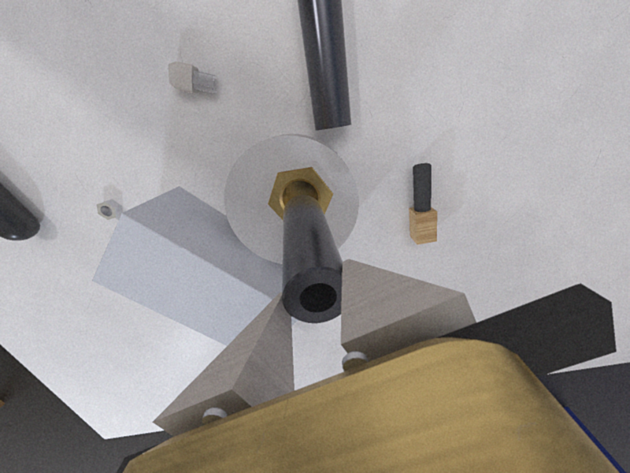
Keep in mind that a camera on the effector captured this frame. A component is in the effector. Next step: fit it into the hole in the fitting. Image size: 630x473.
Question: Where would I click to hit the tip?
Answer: [302, 213]
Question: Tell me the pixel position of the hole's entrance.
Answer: [300, 199]
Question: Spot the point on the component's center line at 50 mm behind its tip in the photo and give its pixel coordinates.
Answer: [309, 247]
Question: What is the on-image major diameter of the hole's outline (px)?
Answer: 37 px
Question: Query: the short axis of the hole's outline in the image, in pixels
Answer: 35 px
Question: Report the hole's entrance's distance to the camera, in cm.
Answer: 19.2 cm
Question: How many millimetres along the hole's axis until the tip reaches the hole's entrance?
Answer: Unclear at this size: probably 9 to 30 mm. A closer look would help.
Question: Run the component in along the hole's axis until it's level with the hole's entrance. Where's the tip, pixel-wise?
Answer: [304, 205]
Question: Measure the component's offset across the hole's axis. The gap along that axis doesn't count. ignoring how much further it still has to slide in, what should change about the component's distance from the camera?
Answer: make it closer
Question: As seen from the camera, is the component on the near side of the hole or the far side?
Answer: far
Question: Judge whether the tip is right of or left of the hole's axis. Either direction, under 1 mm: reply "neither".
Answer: right
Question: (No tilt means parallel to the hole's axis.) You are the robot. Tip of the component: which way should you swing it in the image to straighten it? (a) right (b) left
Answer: a
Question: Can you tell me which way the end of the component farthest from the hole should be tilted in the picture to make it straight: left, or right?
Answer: Left
